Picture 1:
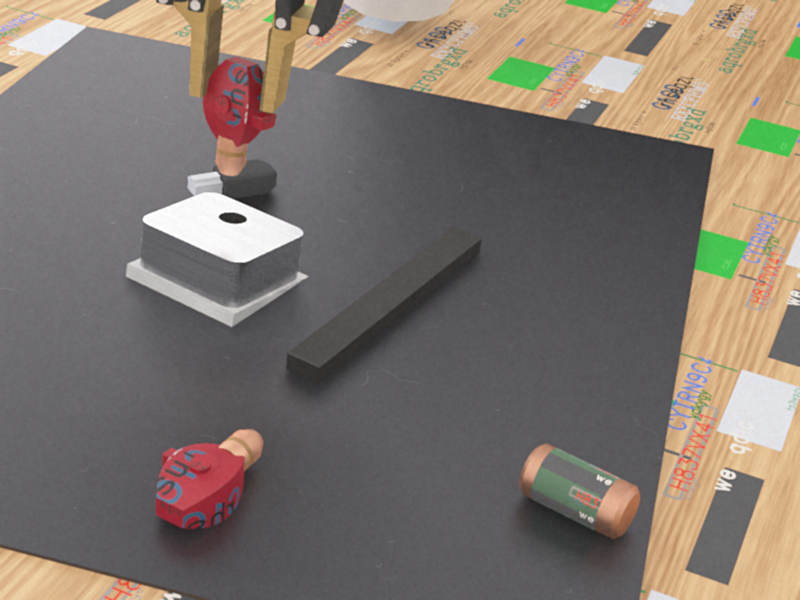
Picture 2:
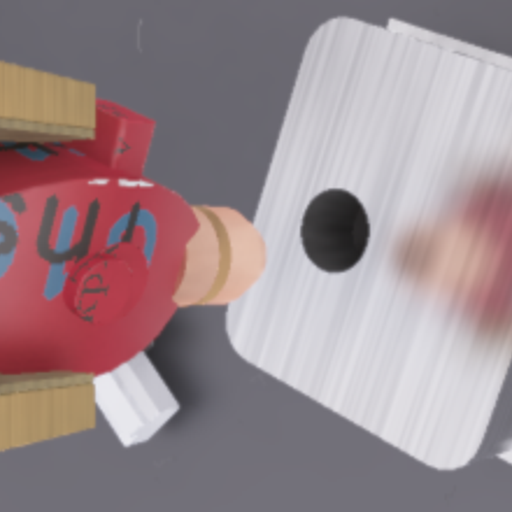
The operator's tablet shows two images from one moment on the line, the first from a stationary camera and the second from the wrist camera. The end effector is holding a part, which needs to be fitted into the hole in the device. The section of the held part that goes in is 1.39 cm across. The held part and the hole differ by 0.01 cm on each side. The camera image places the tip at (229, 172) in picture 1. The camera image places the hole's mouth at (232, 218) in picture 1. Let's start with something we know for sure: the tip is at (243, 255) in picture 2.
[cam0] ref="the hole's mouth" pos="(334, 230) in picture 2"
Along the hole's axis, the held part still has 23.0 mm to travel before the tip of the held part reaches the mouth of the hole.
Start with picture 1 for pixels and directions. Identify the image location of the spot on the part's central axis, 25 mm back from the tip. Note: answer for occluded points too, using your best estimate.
(235, 122)
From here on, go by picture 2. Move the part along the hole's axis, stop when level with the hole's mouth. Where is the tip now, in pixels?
(334, 255)
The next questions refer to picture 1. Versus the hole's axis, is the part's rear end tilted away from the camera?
yes
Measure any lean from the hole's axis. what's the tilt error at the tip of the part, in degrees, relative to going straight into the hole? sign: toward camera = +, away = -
+2°
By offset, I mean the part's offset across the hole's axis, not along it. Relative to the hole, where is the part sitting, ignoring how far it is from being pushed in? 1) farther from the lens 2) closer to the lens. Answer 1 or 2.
1
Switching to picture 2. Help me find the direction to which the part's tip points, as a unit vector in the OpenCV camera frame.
[0.59, 0.00, 0.81]
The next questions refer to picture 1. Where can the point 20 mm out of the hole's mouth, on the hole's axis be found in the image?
(237, 179)
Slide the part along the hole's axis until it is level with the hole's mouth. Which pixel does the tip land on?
(224, 216)
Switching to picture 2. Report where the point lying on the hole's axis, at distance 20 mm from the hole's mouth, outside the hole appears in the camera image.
(256, 228)
